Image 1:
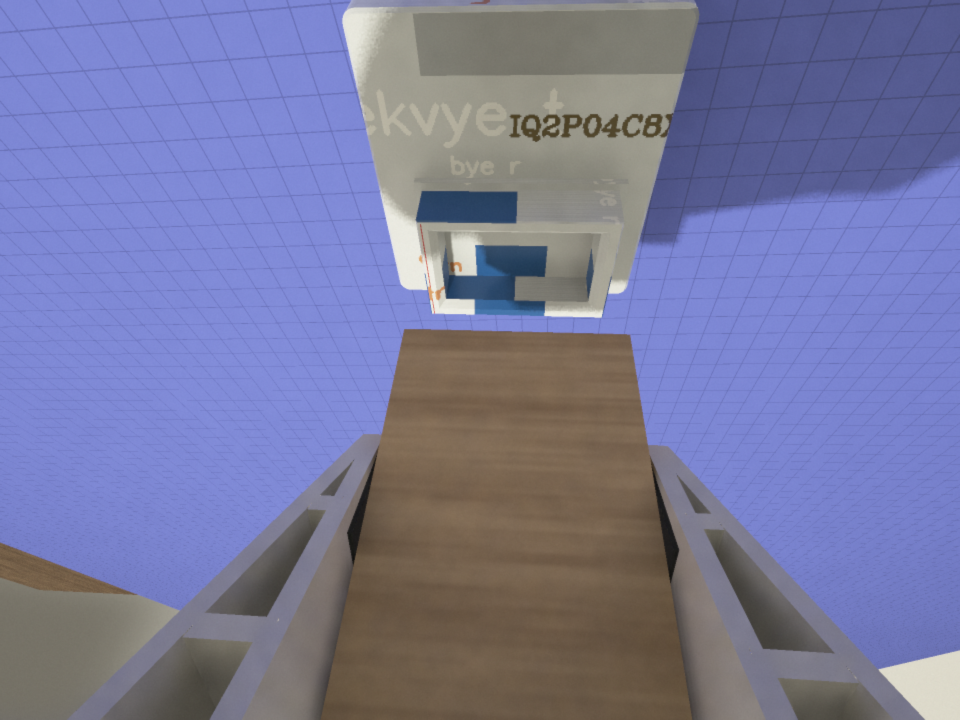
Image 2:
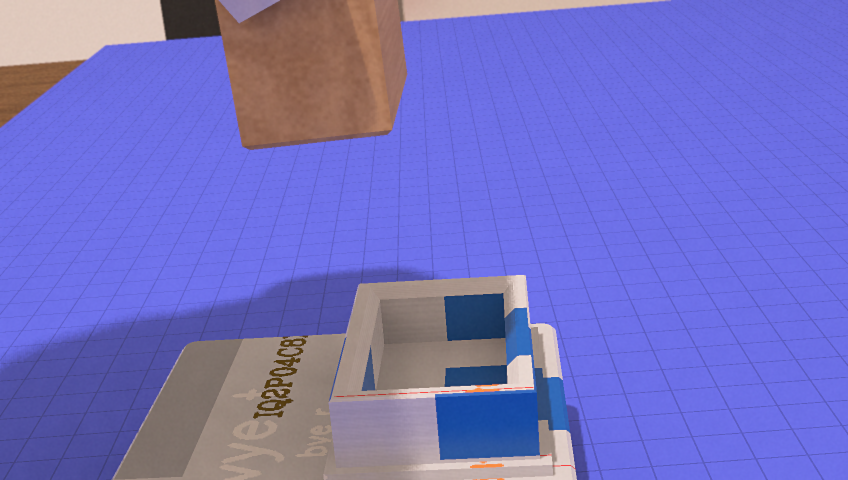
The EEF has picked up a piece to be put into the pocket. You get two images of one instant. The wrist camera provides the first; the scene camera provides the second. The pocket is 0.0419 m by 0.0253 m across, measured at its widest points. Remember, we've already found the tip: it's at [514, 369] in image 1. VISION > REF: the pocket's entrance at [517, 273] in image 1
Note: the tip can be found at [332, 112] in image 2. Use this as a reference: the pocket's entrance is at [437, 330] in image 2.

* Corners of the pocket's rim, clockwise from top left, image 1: [436, 236], [601, 238], [588, 307], [445, 303]
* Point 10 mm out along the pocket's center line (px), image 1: [516, 300]
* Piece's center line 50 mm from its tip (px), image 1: [506, 649]
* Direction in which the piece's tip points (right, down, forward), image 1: [0.06, -0.77, 0.63]
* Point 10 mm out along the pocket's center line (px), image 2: [433, 281]
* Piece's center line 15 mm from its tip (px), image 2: [319, 27]
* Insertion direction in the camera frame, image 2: [0.08, 0.94, 0.34]
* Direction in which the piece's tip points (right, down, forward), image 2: [0.13, 0.93, 0.34]
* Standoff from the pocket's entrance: 42.9 mm
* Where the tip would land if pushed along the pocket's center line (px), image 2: [356, 334]
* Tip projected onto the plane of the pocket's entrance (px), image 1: [518, 229]

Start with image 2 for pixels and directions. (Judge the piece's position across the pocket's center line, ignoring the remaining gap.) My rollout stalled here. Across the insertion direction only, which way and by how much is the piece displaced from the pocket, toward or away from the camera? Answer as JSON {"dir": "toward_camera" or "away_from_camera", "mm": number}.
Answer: {"dir": "away_from_camera", "mm": 1.7}

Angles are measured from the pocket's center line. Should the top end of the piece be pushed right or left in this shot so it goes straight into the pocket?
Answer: Right.

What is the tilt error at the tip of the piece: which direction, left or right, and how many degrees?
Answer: Right, 3°

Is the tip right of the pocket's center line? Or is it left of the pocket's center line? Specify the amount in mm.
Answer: Left, 15.2 mm

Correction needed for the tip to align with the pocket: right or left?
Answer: Right
